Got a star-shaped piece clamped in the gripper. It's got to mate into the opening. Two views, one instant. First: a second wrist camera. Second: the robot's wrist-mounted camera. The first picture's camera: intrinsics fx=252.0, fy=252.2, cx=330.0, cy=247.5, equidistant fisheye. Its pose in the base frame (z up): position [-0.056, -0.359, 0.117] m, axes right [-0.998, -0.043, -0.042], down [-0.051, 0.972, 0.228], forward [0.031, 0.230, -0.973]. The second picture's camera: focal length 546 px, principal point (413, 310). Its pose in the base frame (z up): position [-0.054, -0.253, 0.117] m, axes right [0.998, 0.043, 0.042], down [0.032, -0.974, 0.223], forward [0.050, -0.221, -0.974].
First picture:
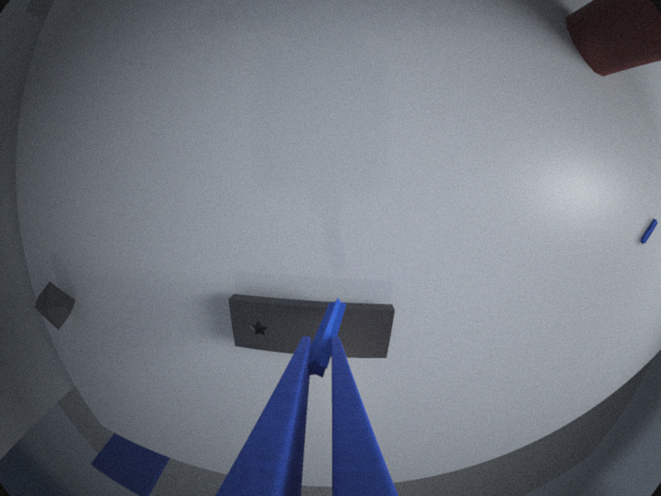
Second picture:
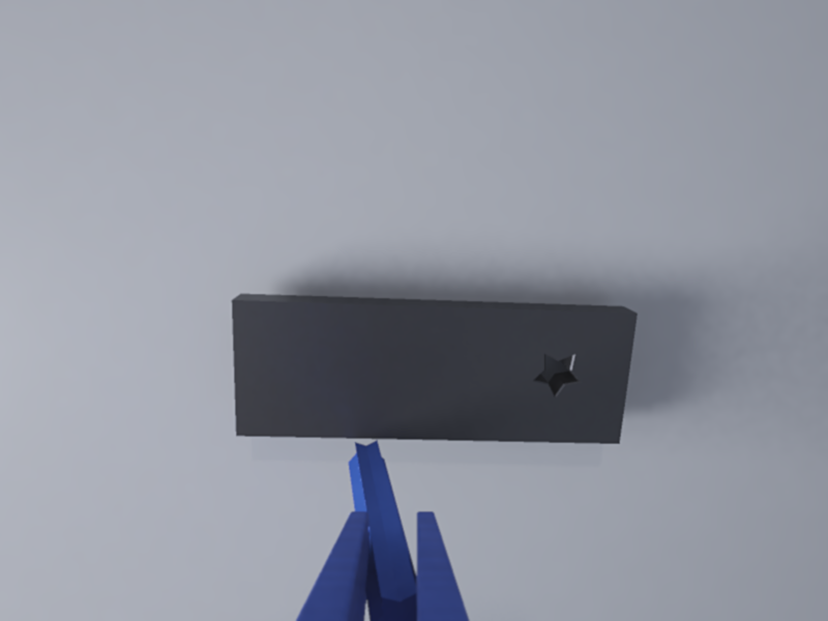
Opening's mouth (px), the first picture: (258, 329)
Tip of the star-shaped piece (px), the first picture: (338, 305)
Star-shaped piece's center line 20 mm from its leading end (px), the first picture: (329, 328)
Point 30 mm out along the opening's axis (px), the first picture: (238, 365)
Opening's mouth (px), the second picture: (557, 374)
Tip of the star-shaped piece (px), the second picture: (366, 455)
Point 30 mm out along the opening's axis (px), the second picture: (615, 439)
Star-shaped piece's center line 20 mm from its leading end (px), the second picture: (377, 509)
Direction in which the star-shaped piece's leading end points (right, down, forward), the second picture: [-0.18, -0.21, 0.96]
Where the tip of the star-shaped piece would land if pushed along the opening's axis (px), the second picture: (366, 450)
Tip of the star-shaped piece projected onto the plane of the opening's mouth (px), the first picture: (338, 303)
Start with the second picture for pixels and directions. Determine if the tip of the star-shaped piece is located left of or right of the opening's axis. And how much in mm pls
43 mm left
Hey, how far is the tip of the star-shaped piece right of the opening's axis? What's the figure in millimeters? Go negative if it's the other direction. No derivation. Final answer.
-43
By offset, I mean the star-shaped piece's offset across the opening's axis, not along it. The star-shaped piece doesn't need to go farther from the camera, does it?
No, it doesn't.
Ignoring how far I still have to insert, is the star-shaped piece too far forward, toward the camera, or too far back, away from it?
It's too far back.
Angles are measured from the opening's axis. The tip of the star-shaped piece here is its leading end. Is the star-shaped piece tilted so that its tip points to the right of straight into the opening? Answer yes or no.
no
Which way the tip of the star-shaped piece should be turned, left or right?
It should be turned to the right.
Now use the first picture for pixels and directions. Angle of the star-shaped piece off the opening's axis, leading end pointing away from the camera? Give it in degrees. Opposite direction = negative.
-3
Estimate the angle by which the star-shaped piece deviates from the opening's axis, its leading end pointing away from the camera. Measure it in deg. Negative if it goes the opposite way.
-3
